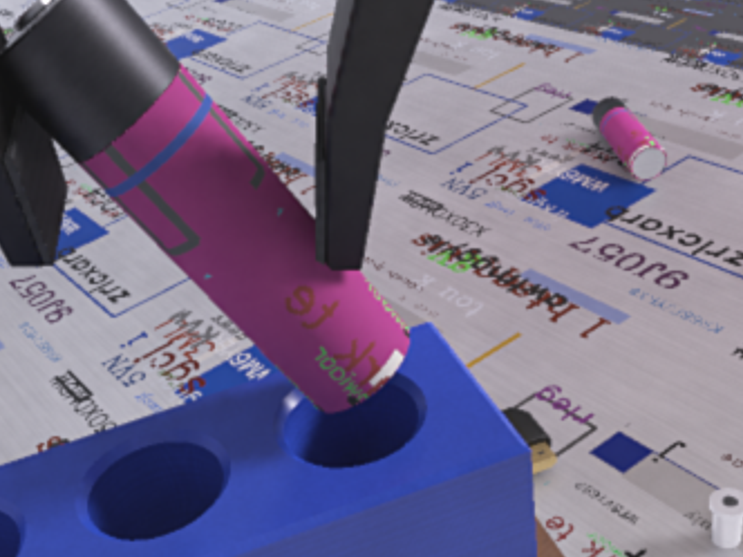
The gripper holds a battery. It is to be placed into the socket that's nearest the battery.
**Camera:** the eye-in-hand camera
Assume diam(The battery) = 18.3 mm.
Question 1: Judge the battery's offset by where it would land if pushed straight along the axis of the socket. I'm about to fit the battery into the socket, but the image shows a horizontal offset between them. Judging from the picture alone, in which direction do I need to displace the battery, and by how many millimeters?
Left, 3 mm.
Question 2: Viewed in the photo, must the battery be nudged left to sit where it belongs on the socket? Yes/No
Yes
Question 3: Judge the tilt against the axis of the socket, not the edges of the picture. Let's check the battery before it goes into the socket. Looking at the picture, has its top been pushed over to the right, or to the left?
Left
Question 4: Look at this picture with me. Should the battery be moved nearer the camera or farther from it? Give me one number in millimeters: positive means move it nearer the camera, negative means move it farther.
+3 mm
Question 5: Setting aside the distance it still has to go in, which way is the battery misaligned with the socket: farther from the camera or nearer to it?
Farther
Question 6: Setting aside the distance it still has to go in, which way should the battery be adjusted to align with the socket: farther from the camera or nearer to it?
Nearer
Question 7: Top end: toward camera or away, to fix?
toward
